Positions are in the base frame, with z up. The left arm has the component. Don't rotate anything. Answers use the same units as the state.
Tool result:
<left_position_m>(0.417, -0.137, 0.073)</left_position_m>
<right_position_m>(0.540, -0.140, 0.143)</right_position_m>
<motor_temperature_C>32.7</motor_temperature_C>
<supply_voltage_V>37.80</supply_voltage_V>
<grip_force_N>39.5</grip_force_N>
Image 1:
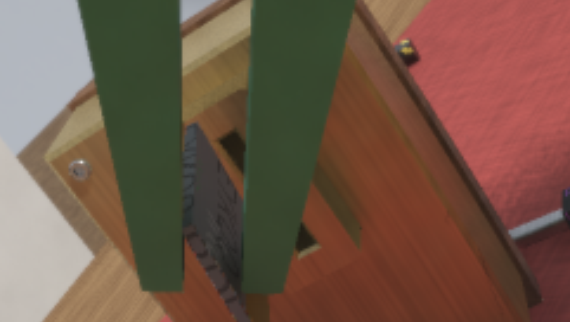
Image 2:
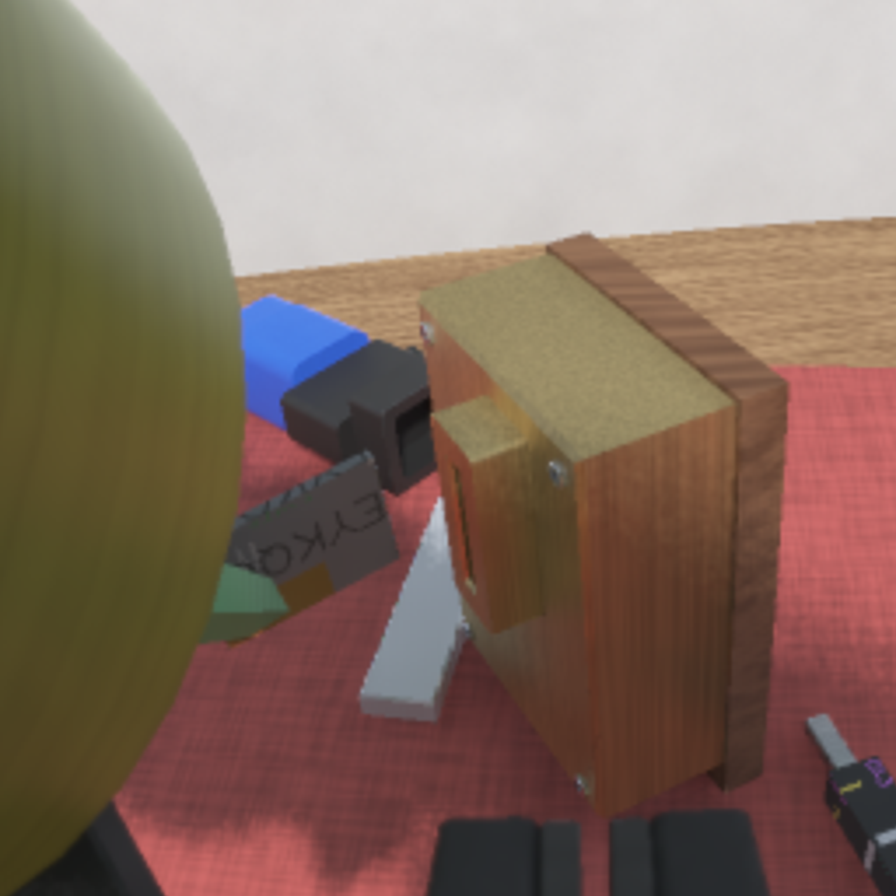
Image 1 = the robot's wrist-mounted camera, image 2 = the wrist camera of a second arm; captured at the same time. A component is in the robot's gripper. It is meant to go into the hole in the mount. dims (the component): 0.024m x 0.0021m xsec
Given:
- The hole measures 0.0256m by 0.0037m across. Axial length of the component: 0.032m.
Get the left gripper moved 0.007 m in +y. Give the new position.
(0.417, -0.130, 0.073)
